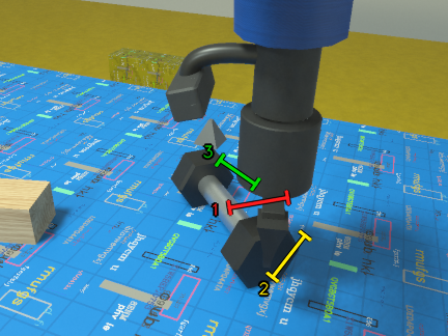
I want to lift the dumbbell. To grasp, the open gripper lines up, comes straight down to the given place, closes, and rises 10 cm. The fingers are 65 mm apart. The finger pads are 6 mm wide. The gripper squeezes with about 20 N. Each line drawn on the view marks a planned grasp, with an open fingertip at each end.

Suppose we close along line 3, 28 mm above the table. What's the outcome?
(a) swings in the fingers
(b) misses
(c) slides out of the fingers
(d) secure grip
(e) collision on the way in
b
